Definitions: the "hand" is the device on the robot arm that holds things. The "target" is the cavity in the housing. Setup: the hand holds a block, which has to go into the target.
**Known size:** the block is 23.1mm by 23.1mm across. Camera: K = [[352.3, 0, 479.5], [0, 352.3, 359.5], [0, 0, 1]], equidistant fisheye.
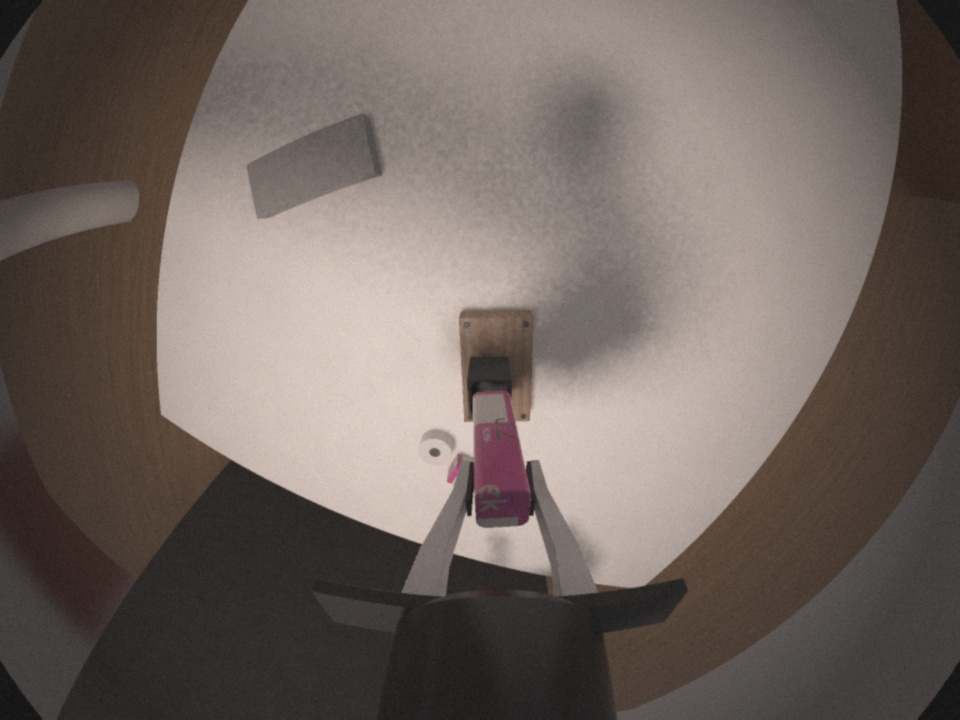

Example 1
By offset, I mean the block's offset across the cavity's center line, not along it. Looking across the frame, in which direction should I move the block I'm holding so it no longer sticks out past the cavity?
To the left.
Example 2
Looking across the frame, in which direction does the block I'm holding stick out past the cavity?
To the right.
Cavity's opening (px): (489, 399)
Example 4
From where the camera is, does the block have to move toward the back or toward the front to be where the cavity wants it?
back
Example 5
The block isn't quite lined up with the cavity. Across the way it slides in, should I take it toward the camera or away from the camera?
away
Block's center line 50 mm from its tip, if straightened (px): (492, 456)
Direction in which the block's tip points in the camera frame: [-0.02, -0.38, 0.92]
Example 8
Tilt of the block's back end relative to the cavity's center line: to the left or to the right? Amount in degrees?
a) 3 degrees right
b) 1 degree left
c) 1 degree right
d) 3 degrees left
a
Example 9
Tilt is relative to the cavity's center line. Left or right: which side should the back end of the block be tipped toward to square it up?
Left
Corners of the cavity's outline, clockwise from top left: (468, 382), (509, 381), (509, 416), (470, 417)
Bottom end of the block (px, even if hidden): (491, 407)
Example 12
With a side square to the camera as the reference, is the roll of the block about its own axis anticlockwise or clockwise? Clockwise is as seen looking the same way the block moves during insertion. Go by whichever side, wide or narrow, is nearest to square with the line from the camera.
Clockwise
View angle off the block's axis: 30 degrees
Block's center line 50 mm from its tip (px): (497, 456)
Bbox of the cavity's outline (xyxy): [468, 381, 509, 417]
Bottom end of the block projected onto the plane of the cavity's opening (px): (491, 397)
